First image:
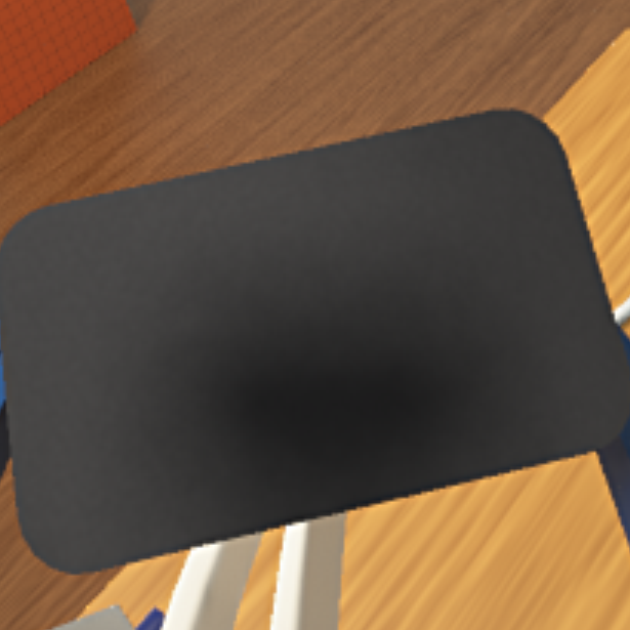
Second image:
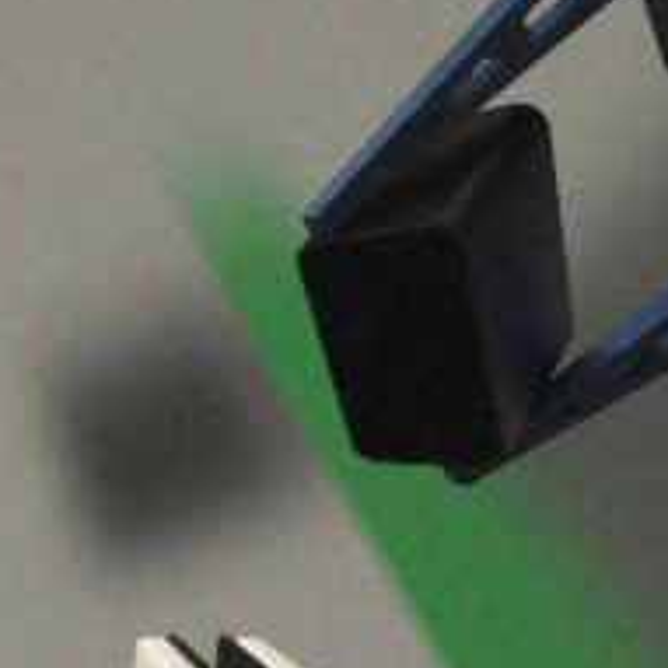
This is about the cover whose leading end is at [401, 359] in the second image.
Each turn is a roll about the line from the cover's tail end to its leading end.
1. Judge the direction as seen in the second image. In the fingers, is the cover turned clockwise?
yes
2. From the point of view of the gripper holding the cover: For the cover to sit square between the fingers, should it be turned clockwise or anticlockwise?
clockwise
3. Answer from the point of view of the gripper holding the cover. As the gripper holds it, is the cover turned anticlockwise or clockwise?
anticlockwise
